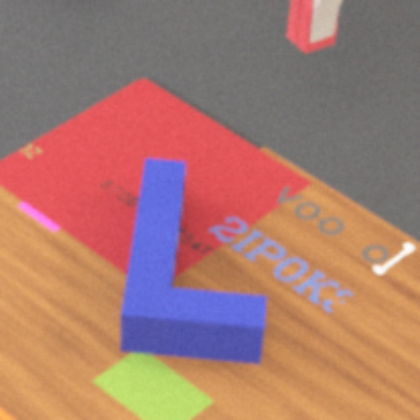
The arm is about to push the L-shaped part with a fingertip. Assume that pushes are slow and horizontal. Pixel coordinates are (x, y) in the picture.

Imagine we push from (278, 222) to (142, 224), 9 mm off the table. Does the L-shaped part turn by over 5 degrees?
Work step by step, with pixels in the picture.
In the picture, it goes mostly left.
The center of mass is at (171, 273). Projected to the push's height, it's at (170, 277).
The push's line passes above the center of mass.
Pushing left, above the center of mass, turns it counterclockwise.
Answer: Yes
